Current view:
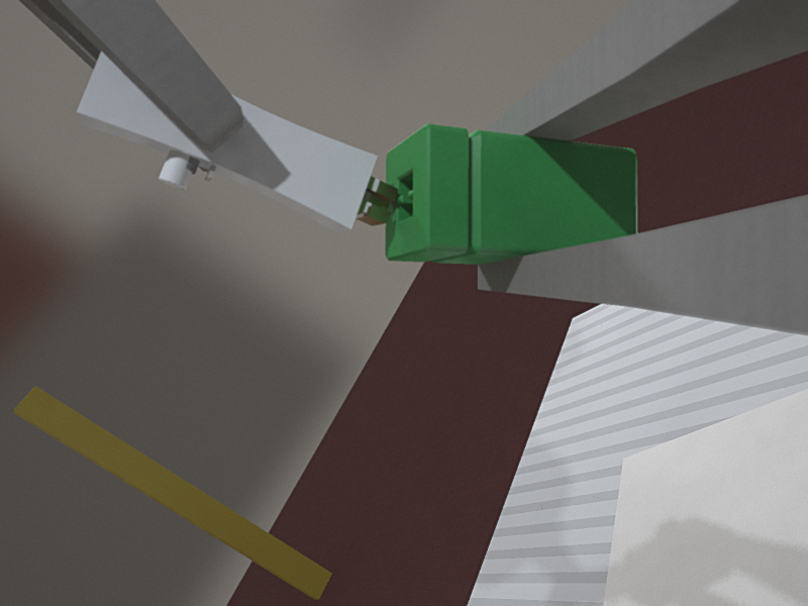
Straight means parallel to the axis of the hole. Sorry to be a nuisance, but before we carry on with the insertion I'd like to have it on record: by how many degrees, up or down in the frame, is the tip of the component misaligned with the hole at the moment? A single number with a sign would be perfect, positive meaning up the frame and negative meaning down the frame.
-19.1°
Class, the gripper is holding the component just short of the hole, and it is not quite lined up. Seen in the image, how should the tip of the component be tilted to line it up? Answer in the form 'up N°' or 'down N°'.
up 19.1°
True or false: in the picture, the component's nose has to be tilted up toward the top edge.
True
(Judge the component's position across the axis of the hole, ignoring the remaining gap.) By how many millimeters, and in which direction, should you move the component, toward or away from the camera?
4.6 mm toward the camera
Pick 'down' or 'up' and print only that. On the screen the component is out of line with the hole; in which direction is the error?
down
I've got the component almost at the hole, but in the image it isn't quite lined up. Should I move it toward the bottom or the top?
top
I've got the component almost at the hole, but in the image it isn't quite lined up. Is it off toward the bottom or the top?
bottom
